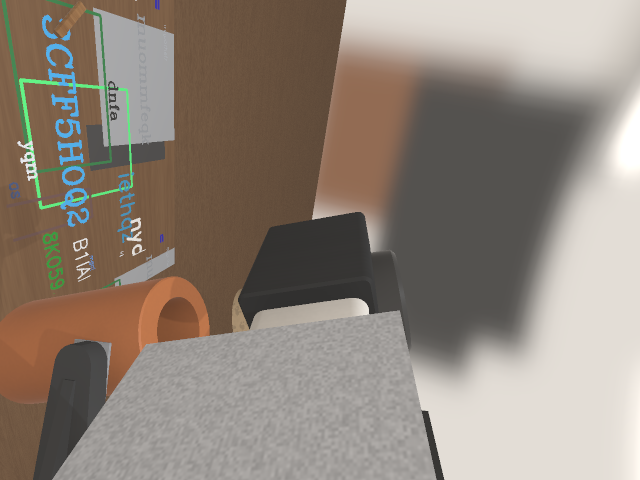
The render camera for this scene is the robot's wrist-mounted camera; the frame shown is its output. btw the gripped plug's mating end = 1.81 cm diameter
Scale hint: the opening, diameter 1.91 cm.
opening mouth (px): x=180, y=329
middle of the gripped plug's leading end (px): x=245, y=321
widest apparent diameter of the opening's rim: 68 px
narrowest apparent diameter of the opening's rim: 42 px
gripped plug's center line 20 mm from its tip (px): x=321, y=311
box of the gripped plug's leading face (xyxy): [231, 288, 257, 355]
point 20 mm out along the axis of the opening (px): x=243, y=320
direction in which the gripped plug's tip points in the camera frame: [-0.98, 0.15, 0.11]
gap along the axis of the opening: 24 mm
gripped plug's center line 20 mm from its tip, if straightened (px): x=320, y=310
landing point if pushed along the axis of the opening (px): x=164, y=332

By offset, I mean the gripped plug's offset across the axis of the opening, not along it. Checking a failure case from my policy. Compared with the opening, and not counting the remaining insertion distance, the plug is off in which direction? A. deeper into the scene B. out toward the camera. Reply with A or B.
B

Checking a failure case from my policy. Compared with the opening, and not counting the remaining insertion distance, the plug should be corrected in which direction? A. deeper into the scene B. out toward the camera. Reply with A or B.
A

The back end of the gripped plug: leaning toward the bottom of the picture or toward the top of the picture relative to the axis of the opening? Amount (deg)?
0°

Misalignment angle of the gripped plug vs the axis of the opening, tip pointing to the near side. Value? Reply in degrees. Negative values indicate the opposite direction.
4

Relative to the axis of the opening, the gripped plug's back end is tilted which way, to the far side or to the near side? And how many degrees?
4° to the far side
